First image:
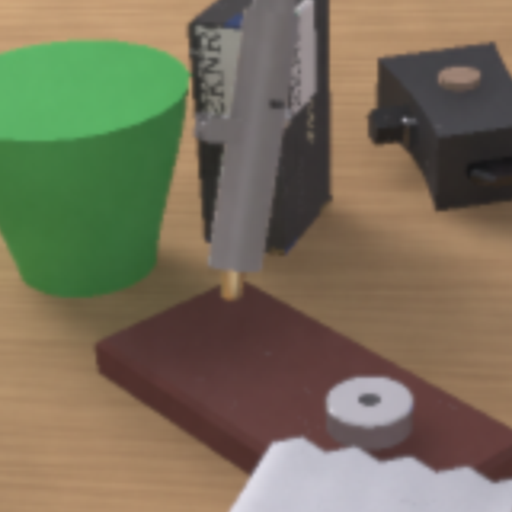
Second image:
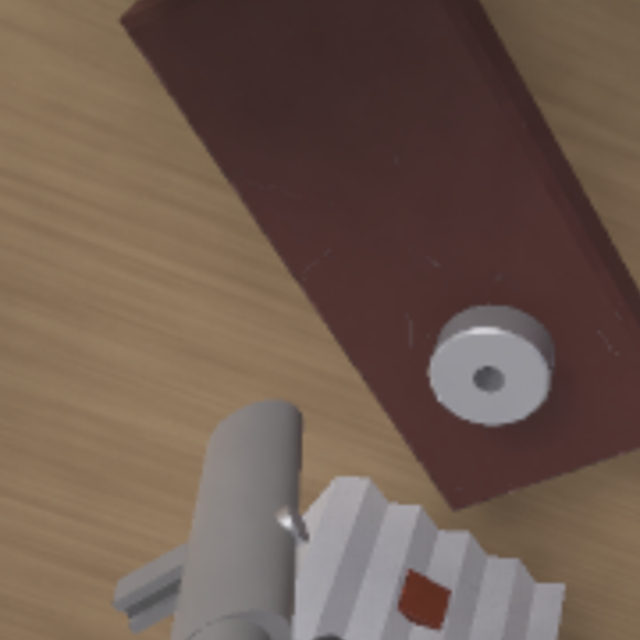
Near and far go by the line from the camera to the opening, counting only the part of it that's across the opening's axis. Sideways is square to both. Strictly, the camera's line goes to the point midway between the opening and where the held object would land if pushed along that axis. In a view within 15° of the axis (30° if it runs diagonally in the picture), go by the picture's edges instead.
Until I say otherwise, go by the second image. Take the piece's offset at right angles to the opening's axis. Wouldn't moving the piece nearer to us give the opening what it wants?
No

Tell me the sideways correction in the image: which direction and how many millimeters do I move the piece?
Right, 23.4 mm

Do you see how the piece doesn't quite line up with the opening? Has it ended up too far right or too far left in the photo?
It's ended up too far left.

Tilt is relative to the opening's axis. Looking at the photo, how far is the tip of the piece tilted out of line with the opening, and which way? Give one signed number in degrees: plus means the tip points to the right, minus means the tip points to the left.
-10°

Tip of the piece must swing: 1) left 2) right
2

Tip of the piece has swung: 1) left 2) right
1

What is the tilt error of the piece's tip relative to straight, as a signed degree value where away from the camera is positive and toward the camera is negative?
+20°
